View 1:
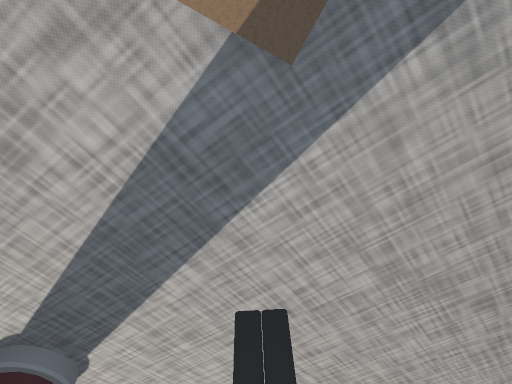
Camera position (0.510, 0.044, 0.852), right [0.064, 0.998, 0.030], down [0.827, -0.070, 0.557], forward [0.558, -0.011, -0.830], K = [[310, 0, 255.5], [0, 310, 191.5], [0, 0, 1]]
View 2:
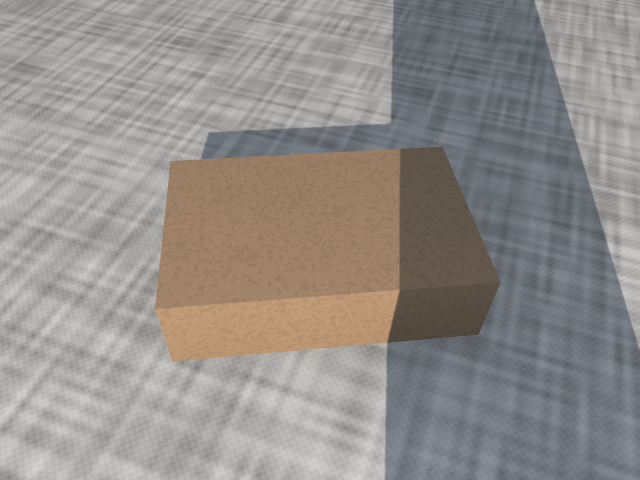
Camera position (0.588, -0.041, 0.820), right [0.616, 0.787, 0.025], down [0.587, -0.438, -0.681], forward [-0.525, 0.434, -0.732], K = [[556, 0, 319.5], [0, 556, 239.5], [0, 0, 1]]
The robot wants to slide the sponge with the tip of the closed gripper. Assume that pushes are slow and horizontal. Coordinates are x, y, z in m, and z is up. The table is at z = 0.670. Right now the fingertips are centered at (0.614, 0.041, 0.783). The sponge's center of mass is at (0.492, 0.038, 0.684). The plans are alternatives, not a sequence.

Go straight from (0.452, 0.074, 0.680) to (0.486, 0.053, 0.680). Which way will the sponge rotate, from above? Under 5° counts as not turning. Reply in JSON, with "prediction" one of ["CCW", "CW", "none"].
{"prediction": "CW"}

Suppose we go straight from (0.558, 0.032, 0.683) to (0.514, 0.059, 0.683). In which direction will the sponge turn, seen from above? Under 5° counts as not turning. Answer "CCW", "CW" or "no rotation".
CCW

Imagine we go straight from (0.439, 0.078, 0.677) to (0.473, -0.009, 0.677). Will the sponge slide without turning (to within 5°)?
No

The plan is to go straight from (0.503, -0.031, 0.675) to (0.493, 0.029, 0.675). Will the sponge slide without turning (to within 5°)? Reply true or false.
false

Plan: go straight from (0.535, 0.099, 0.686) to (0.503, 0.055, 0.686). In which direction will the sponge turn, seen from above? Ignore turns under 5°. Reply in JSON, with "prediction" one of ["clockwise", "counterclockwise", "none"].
{"prediction": "none"}

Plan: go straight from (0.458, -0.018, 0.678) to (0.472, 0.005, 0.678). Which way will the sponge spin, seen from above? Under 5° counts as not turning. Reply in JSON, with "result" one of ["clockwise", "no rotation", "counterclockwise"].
{"result": "no rotation"}

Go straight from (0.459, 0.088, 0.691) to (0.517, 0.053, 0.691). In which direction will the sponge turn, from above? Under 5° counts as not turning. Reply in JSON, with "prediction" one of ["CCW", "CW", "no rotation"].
{"prediction": "CW"}

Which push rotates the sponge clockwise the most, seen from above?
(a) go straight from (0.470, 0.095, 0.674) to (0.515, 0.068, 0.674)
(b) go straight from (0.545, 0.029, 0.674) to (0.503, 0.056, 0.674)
(a)

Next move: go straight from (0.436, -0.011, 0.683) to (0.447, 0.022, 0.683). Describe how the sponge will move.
It slides, and turns clockwise by about 15° (seen from above).

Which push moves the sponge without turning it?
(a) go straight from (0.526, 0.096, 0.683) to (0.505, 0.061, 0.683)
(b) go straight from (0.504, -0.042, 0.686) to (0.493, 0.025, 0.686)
(a)
